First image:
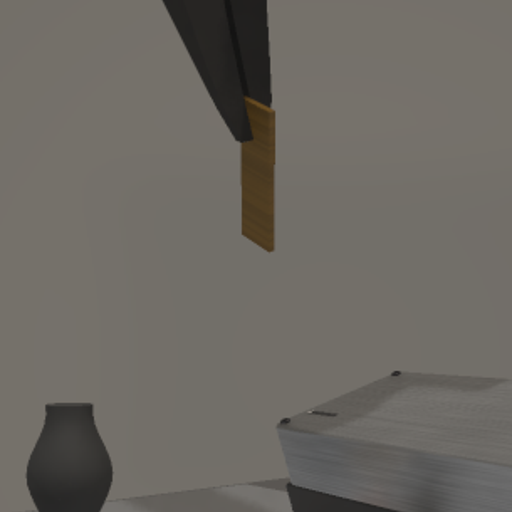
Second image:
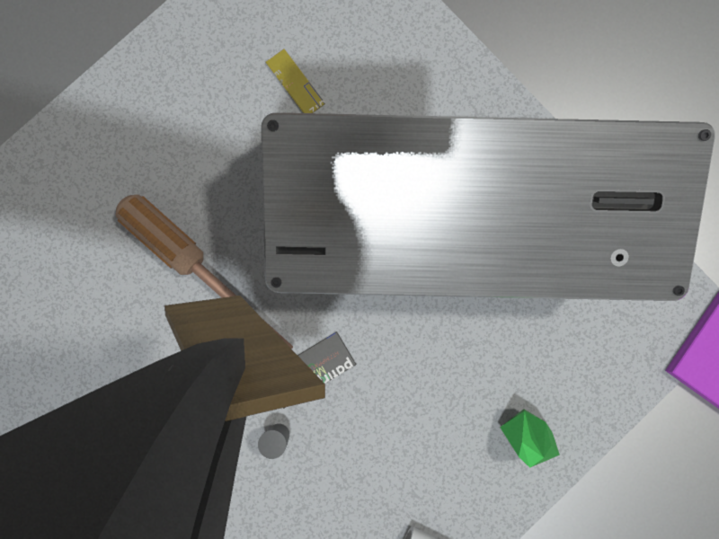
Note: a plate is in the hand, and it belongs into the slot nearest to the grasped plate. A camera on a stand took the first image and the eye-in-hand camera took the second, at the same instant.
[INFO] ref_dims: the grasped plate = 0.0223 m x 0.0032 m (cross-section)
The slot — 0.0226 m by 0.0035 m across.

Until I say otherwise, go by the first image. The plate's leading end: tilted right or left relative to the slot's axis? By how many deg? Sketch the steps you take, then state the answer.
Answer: Leading end at (258, 242)
50 mm back along its center line: (257, 144)
If it were straight, that would be at (229, 139)
The difference has a component of 25.2 px right
At about 2.18 px/mm, that's 25.2 / 2.18 = 11.6 mm
Its tail end leans asin(11.6 / 50) = 13° that way, so its leading end points left
Answer: left, 13 degrees
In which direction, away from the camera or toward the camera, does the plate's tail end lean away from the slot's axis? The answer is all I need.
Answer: toward
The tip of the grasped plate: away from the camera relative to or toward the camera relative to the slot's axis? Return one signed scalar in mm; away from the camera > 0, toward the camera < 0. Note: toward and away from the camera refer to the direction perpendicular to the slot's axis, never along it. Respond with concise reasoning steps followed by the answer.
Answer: The first image: leading end at (258, 242), slot at (323, 413)
The second image: leading end at (203, 304), slot at (300, 251)
Let g be the gap along the axis, d the offset away from the first image's camera, and s the offset to the right in the first image
s ≈ -8.8 mm
In the first image it looks 86.4 mm out along the axis: 0.97 g + 0.25 d = 86.4
In the second image it looks -16.5 mm across the axis (right is positive): -1.0 d - 0.01 s = -16.5
Solving: g = 84.8 mm, d = 16.6 mm
Answer: 16.6
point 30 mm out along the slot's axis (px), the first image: (307, 353)
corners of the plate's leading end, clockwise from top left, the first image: (242, 235), (247, 233), (274, 251), (269, 252)
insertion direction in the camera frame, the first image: [0.25, 0.95, 0.20]
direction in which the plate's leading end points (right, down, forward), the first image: [-0.03, 0.83, 0.56]
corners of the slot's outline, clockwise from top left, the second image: (275, 246), (325, 247), (325, 255), (275, 254)
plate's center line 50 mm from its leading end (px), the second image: (246, 366)
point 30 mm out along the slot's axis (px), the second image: (291, 266)
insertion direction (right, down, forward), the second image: [0.00, -0.24, 0.97]
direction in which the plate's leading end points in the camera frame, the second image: [-0.46, -0.22, 0.86]
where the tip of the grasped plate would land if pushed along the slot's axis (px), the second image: (259, 248)
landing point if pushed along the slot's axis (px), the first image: (303, 410)
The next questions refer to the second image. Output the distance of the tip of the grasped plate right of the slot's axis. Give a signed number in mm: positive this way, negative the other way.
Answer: -18.7
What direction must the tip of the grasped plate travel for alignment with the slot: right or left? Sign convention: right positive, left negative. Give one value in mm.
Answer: 18.7
